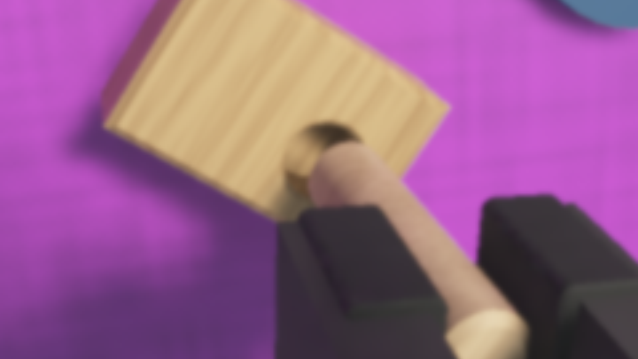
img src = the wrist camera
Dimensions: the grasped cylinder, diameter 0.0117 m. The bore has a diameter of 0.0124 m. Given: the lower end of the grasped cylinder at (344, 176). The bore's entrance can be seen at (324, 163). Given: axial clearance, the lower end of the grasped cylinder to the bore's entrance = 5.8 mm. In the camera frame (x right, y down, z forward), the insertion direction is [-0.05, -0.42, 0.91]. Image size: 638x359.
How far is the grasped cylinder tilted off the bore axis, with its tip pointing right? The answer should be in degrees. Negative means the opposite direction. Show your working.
Tip at (344, 176)
30 mm back along its center line: (418, 272)
If it were straight, that would be at (403, 265)
The difference has a component of 17.1 px right
At about 7.71 px/mm, that's 17.1 / 7.71 = 2.2 mm
Its tail end leans asin(2.2 / 30) = 4° that way, so its tip points left
Answer: -4
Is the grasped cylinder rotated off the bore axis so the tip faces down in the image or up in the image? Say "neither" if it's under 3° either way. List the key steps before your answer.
Tip at (344, 176)
30 mm back along its center line: (418, 272)
If it were straight, that would be at (403, 265)
The difference has a component of 8.5 px down in the image
At about 7.46 px/mm, that's 8.5 / 7.46 = 1.1 mm
Its tail end leans asin(1.1 / 30) = 2° that way, so its tip points up in the image
Answer: neither
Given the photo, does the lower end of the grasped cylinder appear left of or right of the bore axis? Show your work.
Tip at (344, 176), bore at (324, 163)
Gap along the axis ≈ 5.8 mm
Pushed straight in, it lands at (334, 162)
Its miss has a component of 10.3 px right
Scale that way ≈ 6.35 px/mm
Offset = 10.3 / 6.35 = 1.6 mm
Answer: right
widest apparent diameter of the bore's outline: 81 px
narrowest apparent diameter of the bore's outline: 74 px
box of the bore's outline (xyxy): [284, 124, 363, 200]
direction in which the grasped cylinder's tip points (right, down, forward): [-0.13, -0.45, 0.88]
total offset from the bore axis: 1.6 mm
